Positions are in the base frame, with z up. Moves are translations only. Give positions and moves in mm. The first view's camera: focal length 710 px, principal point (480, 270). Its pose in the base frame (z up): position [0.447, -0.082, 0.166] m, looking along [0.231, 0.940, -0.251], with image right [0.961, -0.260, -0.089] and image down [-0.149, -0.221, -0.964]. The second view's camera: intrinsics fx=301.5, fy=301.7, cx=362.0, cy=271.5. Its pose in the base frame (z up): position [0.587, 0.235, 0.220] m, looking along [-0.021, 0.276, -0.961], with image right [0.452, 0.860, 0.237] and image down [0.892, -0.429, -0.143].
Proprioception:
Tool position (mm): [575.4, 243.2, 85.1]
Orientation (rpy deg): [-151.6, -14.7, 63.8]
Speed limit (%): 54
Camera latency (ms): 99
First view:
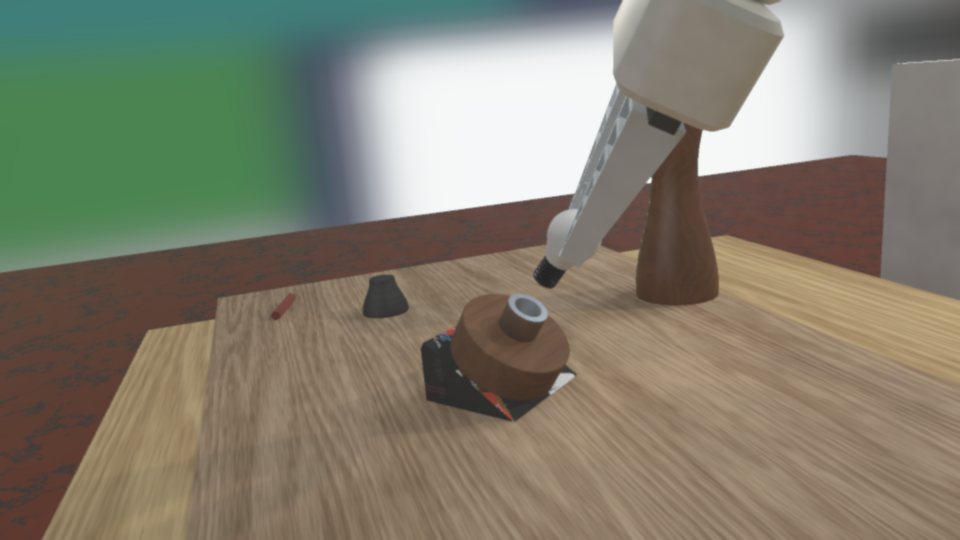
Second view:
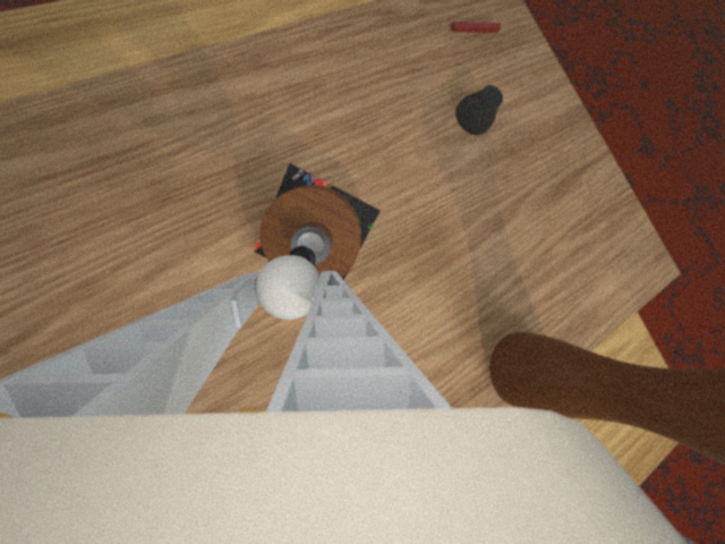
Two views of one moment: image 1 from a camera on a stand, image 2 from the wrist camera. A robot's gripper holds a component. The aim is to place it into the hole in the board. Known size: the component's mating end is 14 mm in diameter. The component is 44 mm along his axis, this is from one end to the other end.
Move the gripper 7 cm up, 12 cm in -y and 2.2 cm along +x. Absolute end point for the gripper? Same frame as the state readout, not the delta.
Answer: [597.4, 123.2, 155.1]

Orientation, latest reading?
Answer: [-151.6, -14.7, 63.8]
